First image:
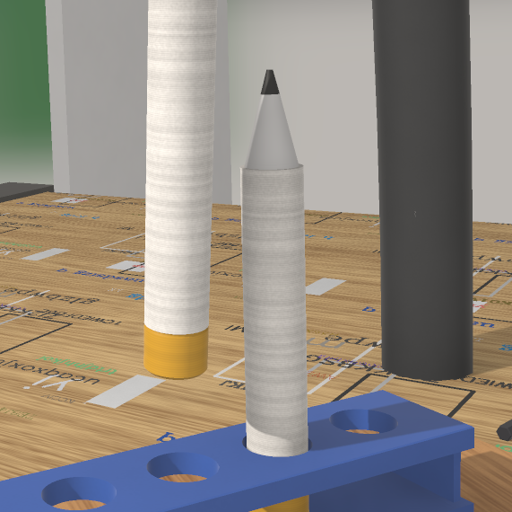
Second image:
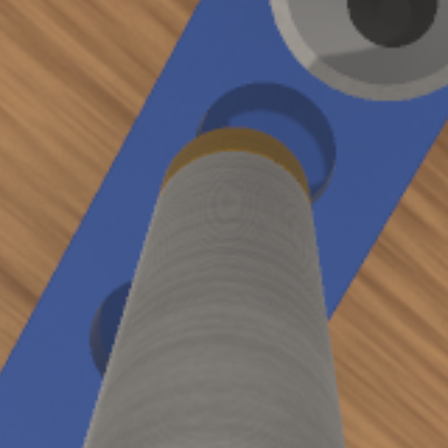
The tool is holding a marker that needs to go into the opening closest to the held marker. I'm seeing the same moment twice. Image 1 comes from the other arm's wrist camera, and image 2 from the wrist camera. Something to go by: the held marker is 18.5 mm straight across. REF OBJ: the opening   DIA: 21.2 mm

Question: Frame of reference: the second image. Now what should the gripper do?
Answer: Swing the marker's rear end 4.6° to the left and 2.6° toward the top of the picture, pivoting on its leading end. Shift the marker 1.3 mm to the right. Then slide it straight in.
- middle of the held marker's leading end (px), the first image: (175, 368)
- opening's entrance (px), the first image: (182, 466)
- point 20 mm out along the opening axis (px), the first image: (180, 401)
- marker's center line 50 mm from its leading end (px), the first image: (178, 201)
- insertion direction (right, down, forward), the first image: [0.05, 0.99, 0.12]
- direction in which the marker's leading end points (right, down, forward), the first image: [0.01, 0.98, 0.21]
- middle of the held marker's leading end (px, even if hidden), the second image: (235, 197)
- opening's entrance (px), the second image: (264, 153)
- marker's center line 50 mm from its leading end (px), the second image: (224, 346)
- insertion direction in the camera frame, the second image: [-0.02, -0.22, 0.98]
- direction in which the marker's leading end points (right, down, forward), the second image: [-0.10, -0.26, 0.96]
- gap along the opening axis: 29.7 mm
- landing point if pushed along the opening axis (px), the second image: (256, 153)
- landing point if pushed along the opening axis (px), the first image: (178, 465)
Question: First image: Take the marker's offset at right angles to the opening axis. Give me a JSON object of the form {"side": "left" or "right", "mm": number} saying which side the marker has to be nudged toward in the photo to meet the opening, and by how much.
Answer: {"side": "right", "mm": 1.2}
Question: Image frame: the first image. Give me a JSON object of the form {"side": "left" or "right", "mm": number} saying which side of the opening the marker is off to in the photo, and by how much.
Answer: {"side": "left", "mm": 1.2}
